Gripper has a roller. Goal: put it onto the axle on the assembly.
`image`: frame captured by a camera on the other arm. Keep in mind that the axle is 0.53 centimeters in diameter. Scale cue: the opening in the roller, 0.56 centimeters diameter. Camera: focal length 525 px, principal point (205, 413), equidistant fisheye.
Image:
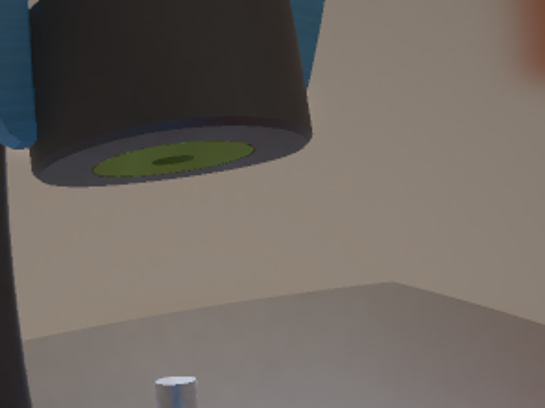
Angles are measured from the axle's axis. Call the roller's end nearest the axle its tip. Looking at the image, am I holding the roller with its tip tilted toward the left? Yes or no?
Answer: No
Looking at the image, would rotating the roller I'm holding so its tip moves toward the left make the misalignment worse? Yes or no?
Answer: No
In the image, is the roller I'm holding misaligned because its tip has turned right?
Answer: Yes
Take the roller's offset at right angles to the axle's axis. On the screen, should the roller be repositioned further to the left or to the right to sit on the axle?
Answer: It should be repositioned further to the left.
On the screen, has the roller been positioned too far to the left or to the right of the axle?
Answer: It has been positioned too far to the right.
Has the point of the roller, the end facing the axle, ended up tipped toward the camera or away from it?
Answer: Away from it
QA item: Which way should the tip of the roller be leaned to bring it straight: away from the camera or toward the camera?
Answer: The tip should be leaned 2° toward the camera.
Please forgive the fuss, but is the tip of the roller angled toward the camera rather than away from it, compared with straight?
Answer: No
